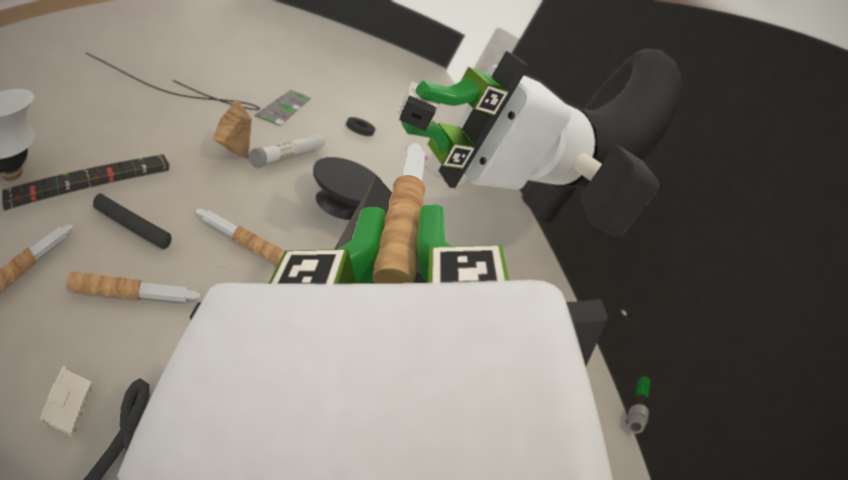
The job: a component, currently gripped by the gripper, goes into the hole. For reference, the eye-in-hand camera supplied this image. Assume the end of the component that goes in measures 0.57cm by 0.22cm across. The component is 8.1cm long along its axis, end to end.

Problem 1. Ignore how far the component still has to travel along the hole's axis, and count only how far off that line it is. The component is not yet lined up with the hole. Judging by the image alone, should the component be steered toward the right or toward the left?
Toward the left
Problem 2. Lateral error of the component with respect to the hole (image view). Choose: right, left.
Right
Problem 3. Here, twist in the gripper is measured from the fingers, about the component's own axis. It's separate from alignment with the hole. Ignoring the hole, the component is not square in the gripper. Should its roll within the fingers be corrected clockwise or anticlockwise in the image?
Anticlockwise
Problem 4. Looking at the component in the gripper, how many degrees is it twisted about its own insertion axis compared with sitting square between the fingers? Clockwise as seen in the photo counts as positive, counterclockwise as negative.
28°
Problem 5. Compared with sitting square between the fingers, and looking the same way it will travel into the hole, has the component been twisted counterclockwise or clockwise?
clockwise
